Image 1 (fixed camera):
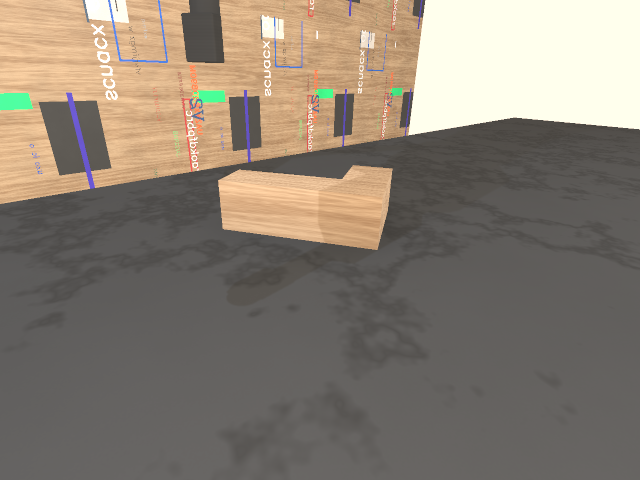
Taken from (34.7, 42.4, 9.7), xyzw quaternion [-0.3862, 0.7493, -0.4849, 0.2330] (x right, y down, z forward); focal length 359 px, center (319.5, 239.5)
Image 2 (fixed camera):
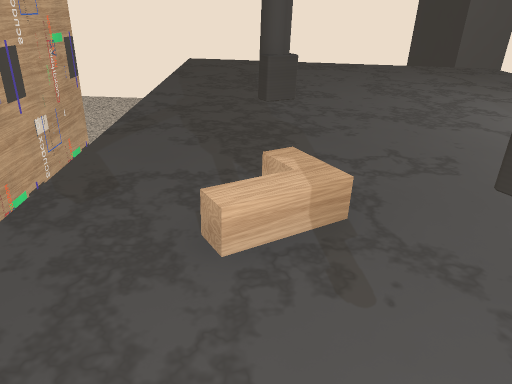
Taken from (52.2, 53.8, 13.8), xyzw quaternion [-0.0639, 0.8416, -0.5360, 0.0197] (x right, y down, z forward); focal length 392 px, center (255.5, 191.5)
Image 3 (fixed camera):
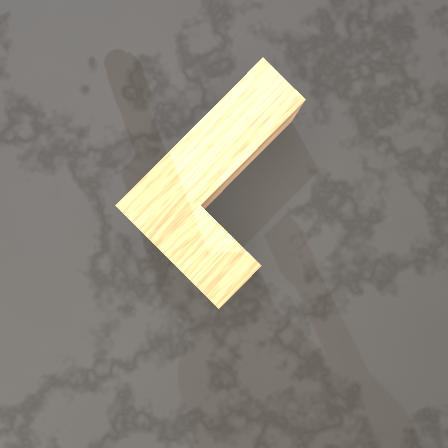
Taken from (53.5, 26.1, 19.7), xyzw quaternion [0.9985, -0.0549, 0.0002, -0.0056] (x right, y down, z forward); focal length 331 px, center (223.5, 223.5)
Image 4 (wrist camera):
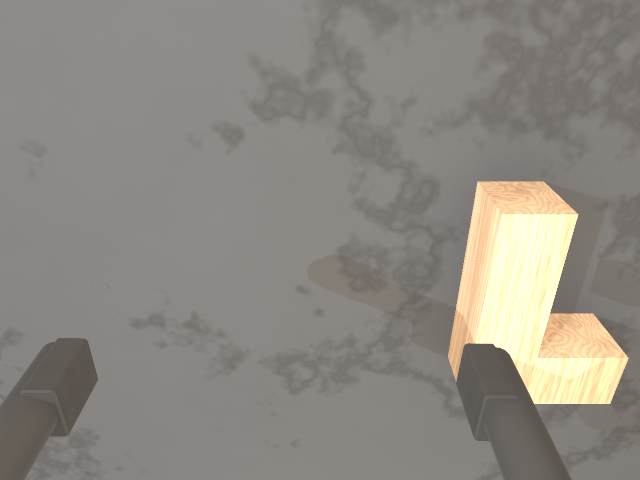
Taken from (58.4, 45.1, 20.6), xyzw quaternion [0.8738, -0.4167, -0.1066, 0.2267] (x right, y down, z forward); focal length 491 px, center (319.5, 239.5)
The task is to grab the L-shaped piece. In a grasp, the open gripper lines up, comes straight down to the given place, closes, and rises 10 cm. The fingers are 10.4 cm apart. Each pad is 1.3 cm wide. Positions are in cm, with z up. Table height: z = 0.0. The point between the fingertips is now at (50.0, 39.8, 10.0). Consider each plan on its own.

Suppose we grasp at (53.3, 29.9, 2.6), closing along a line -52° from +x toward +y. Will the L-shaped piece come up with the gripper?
Yes

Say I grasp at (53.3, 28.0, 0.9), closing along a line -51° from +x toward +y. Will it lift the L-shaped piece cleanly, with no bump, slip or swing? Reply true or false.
true

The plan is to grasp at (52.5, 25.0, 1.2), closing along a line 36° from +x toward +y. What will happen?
It's held firmly, and lifts cleanly.
